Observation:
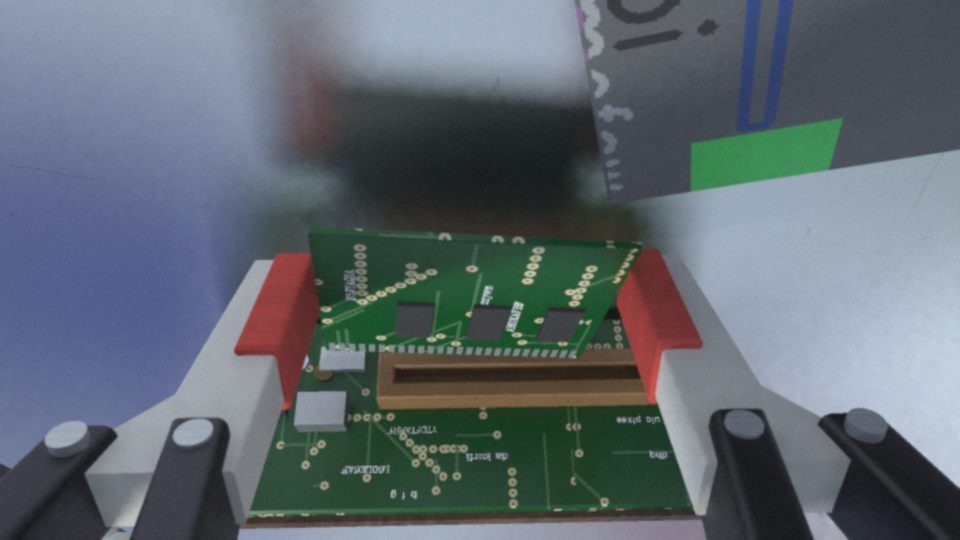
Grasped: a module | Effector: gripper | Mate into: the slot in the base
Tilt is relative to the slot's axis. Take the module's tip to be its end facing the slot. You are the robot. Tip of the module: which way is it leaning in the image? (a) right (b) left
b
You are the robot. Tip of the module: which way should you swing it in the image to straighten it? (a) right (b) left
a
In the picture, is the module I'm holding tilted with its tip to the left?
Yes
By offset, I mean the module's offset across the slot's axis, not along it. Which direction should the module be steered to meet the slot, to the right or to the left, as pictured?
It should be steered to the right.
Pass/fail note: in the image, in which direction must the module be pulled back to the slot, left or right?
Right
